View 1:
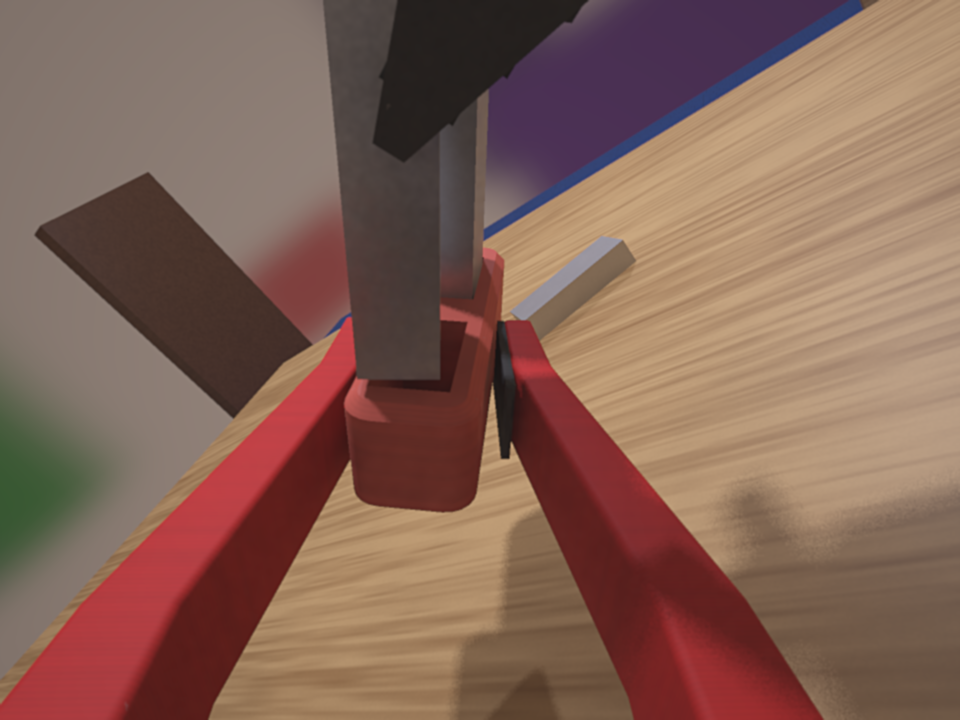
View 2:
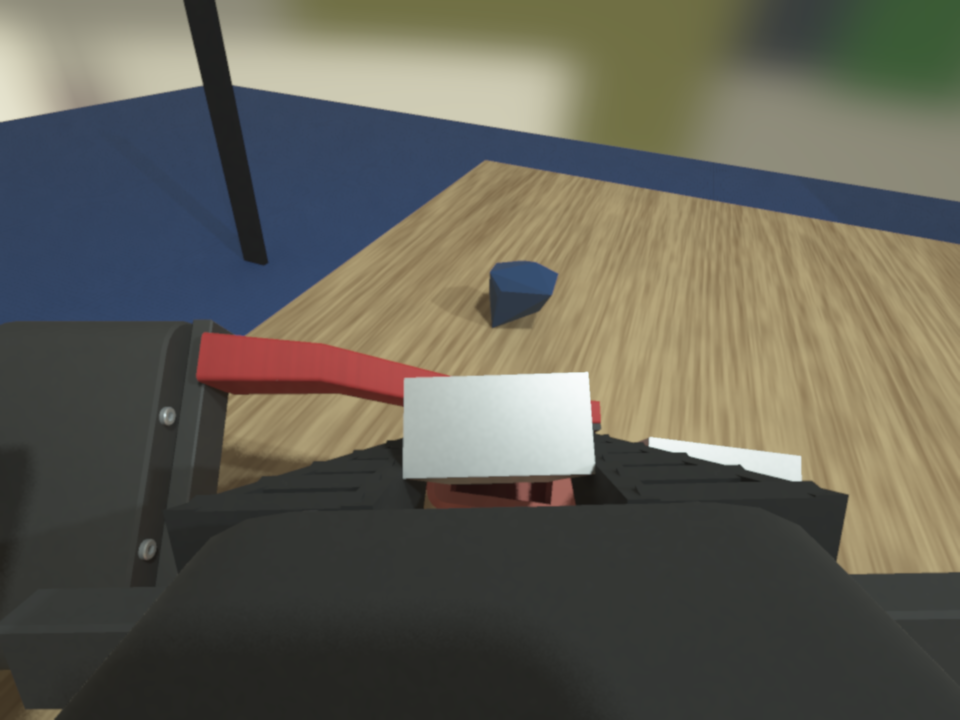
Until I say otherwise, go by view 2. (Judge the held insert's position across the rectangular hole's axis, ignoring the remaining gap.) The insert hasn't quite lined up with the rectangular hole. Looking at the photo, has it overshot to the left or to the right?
It has overshot to the left.
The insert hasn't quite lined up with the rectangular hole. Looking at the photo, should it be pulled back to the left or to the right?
It should be pulled back to the right.
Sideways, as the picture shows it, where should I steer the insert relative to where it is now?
Further right
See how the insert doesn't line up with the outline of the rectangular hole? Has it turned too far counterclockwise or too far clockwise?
counterclockwise
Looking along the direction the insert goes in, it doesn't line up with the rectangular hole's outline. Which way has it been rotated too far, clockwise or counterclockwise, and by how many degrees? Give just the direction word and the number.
counterclockwise 9
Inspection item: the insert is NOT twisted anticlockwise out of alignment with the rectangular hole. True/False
False
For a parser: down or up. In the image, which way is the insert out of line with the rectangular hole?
up
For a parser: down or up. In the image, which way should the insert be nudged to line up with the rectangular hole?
down
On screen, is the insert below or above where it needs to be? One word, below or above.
above
